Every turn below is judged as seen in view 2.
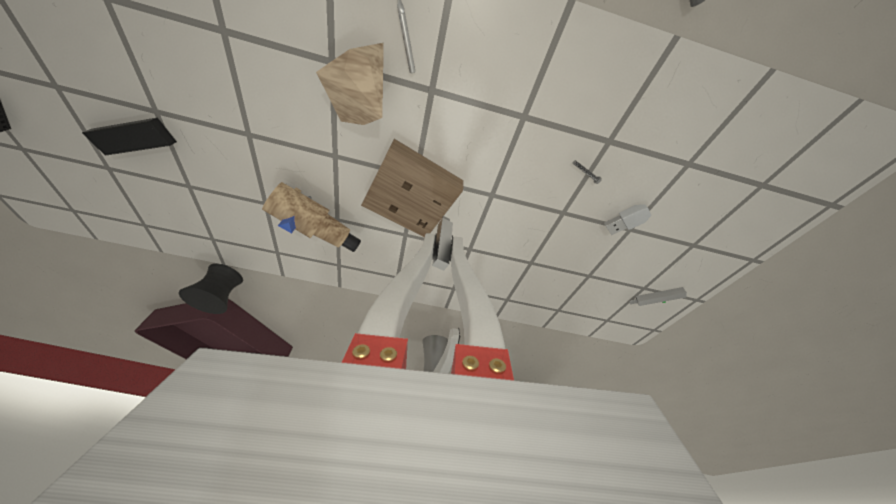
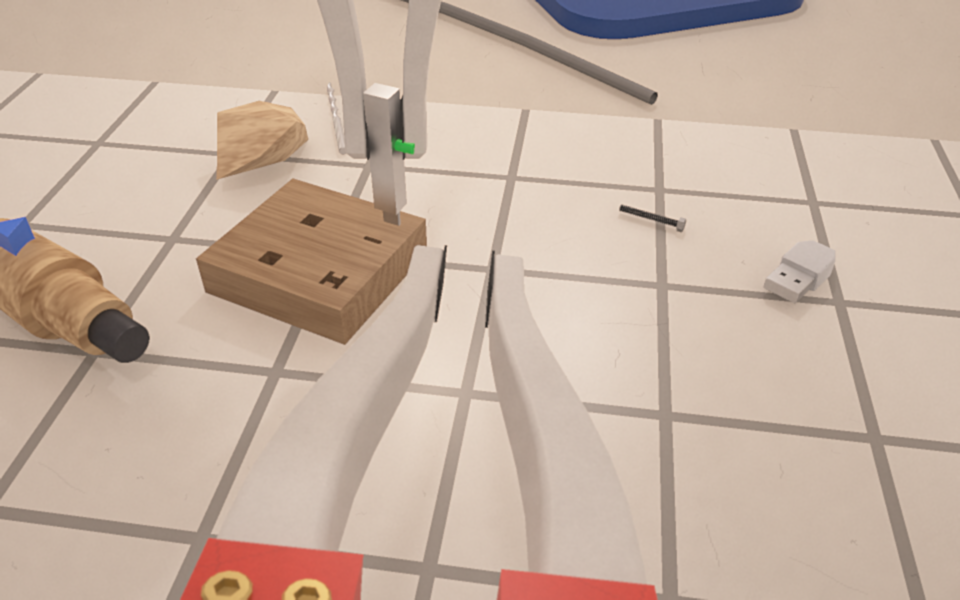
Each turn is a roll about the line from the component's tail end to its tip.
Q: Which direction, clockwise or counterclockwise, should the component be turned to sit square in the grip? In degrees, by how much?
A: Counterclockwise, 25°
